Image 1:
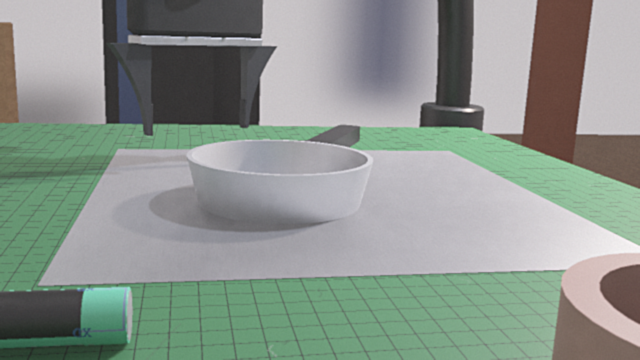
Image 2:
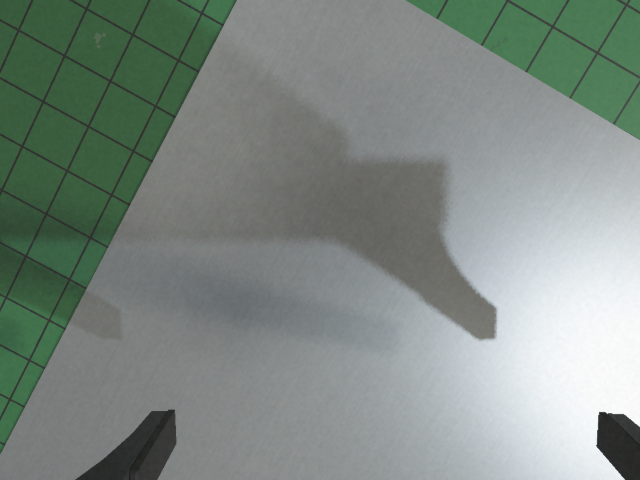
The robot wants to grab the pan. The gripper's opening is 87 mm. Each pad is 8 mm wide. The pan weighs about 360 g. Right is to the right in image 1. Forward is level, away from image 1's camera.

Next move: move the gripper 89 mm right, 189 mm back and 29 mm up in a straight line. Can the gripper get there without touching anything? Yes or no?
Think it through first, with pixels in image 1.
Path of the gripper's tip: (198, 131) to (298, 138)
Height above the table: 31 mm to 60 mm
Nothing is in the way.
Answer: Yes
